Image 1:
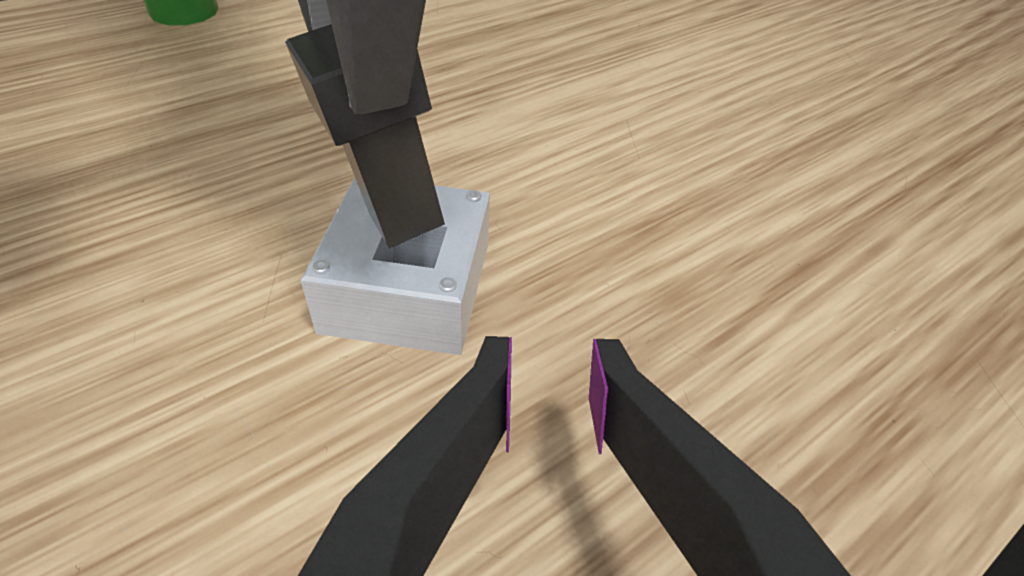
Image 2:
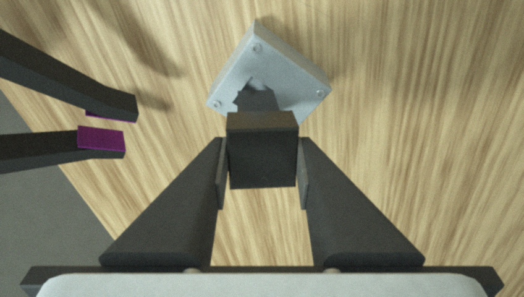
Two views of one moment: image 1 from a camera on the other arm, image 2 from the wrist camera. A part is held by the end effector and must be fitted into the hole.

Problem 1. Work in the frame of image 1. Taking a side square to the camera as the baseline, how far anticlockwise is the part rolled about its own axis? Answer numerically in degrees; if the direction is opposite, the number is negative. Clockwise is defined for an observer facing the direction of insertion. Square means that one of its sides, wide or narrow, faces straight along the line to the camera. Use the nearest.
9

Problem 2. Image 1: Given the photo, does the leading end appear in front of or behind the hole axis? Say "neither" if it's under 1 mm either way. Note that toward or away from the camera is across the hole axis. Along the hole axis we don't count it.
neither

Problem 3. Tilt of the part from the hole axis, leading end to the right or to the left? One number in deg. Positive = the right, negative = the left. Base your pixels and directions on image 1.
10

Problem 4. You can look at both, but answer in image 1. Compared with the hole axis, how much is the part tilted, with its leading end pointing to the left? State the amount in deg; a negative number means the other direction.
-10

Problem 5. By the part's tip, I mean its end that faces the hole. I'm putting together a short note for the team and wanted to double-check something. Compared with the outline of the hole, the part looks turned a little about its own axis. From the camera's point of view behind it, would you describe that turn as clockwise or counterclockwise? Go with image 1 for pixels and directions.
Counterclockwise

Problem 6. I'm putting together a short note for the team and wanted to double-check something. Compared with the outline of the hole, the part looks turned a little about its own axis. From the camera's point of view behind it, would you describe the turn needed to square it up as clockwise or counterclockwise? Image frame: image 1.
Clockwise
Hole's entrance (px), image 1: [411, 242]
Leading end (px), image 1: [407, 222]
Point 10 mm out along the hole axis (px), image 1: [409, 221]
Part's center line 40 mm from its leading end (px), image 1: [373, 120]
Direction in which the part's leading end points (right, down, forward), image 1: [0.12, 0.65, 0.75]
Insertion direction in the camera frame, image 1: [-0.05, 0.67, 0.74]
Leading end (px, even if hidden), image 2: [255, 106]
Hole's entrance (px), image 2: [256, 99]
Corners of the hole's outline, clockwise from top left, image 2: [251, 76], [280, 95], [260, 119], [231, 102]
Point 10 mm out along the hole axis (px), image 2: [255, 107]
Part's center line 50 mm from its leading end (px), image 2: [260, 144]
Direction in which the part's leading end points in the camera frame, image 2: [-0.07, -0.47, 0.88]
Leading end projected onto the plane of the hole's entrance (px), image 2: [255, 98]
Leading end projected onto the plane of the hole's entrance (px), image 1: [409, 243]
